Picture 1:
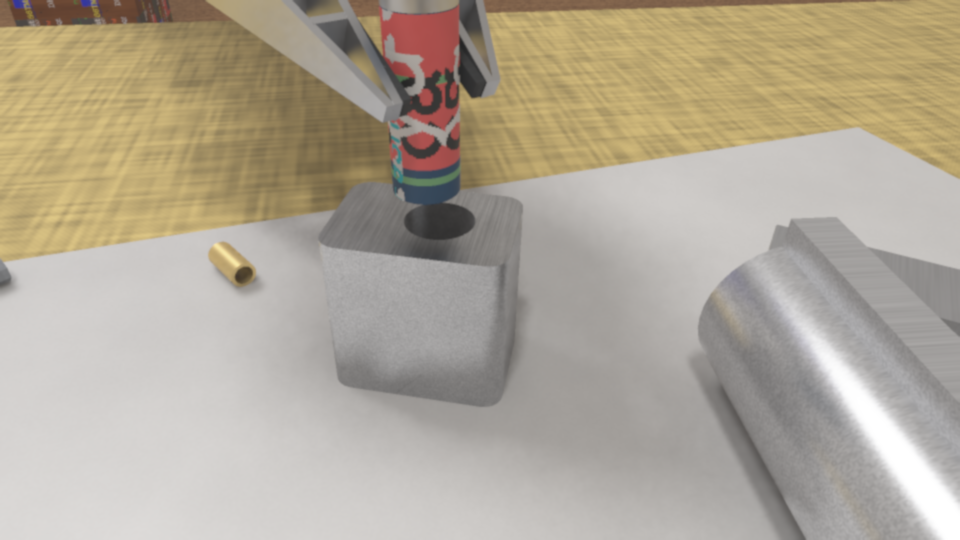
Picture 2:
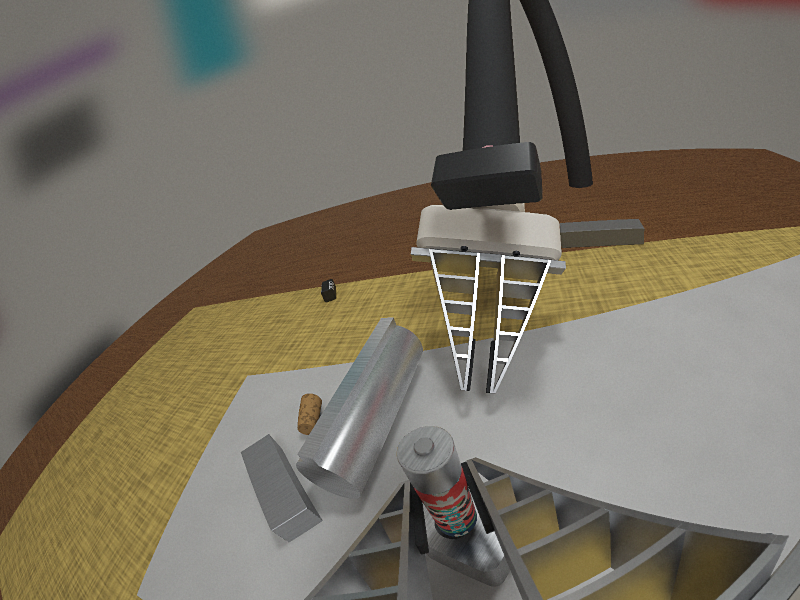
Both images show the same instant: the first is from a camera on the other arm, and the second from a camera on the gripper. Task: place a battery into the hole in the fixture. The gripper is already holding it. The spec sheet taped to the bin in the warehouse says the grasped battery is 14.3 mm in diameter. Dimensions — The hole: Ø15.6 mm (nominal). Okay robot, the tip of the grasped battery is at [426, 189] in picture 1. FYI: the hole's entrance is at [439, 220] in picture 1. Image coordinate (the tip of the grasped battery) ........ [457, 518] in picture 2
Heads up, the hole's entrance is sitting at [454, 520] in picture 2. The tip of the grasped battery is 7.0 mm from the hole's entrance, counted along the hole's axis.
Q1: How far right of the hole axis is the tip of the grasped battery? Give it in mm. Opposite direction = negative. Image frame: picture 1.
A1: -2.6
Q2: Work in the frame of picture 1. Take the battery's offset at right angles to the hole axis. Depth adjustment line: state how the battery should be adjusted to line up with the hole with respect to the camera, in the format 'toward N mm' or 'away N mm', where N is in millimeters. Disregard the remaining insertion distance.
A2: toward 1.4 mm
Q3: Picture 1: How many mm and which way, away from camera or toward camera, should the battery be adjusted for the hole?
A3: 1.4 mm toward the camera.
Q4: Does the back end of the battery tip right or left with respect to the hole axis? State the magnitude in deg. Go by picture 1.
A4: Left, 1 deg
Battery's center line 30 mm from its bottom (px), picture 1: [420, 47]
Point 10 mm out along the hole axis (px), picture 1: [439, 179]
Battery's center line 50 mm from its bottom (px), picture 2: [424, 448]
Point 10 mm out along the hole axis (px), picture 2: [449, 511]
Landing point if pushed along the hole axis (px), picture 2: [460, 524]
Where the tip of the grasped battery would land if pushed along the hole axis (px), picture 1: [427, 217]
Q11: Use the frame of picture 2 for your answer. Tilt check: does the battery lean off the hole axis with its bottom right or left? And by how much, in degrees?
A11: Left, 1 deg
